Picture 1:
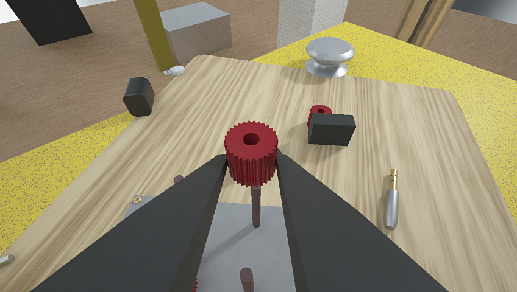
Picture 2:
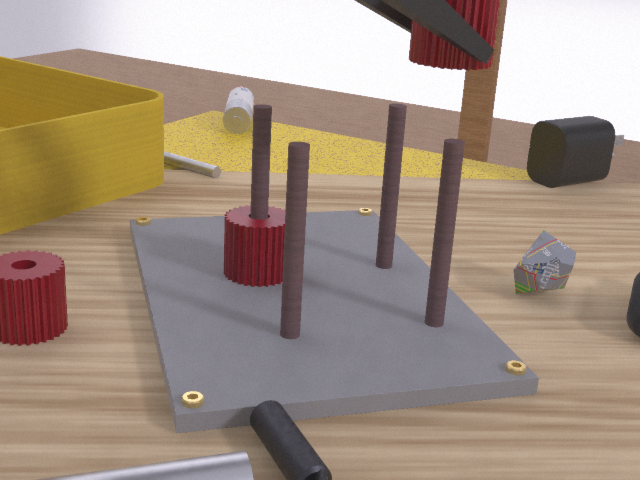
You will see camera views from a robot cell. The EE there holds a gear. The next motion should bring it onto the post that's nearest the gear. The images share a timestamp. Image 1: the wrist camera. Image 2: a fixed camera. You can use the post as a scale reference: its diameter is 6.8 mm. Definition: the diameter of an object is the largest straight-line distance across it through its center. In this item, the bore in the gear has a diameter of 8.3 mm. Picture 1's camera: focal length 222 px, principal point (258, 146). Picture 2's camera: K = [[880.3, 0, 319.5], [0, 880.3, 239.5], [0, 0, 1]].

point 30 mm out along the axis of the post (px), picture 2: (465, 49)
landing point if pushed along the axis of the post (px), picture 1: (253, 190)
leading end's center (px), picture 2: (449, 62)
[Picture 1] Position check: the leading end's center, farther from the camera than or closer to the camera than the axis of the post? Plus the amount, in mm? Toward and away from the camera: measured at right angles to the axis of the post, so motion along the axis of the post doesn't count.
3.8 mm closer
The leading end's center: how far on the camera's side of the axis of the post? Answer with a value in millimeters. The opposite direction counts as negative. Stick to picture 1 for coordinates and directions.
3.8
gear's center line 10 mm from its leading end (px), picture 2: (453, 30)
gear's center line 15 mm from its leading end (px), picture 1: (251, 150)
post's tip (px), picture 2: (454, 141)
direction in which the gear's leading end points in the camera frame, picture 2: [-0.06, 0.93, 0.36]
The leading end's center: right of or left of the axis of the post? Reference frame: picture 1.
left
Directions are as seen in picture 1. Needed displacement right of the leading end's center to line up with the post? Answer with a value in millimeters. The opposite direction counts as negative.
2.0
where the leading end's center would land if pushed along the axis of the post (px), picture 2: (441, 140)
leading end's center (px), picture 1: (252, 167)
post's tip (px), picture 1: (255, 185)
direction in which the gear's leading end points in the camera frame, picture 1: [0.00, 0.66, 0.75]
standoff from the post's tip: 25.5 mm
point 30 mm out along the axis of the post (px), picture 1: (255, 157)
